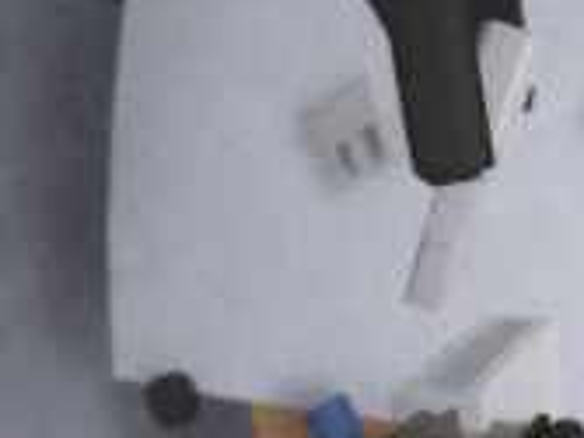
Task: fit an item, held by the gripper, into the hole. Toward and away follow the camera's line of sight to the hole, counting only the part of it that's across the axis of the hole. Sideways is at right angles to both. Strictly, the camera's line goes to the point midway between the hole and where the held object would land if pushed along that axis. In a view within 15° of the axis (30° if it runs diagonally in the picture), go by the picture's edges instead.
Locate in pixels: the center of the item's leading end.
[432, 292]
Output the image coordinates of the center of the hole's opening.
[482, 349]
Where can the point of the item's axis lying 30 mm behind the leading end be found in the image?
[496, 94]
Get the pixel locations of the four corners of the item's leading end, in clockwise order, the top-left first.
[425, 274], [455, 284], [440, 314], [403, 302]
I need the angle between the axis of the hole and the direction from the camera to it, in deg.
72.8°
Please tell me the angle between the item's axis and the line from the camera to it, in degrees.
80.0°
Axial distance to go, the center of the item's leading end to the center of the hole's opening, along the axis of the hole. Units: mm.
8.1 mm
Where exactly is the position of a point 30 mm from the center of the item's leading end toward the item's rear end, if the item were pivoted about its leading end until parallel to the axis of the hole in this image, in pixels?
[422, 82]
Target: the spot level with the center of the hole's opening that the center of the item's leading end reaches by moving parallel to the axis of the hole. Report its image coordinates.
[437, 345]
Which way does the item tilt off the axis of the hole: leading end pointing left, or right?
left
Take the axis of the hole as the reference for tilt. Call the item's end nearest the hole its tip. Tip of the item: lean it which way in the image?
Right
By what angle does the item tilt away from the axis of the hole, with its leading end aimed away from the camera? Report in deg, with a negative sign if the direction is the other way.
-3.0
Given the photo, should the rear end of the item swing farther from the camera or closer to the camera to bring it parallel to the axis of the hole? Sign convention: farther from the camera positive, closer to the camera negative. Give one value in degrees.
-3.0
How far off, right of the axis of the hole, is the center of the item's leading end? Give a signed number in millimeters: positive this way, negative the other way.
-6.7
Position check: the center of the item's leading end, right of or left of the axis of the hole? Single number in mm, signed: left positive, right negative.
6.7
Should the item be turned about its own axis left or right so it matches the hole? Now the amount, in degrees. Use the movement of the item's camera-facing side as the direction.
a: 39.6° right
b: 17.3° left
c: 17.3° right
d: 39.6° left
b
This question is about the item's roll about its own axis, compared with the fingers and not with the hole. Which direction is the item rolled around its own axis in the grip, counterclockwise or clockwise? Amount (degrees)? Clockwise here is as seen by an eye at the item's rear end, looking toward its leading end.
counterclockwise, 2.8°
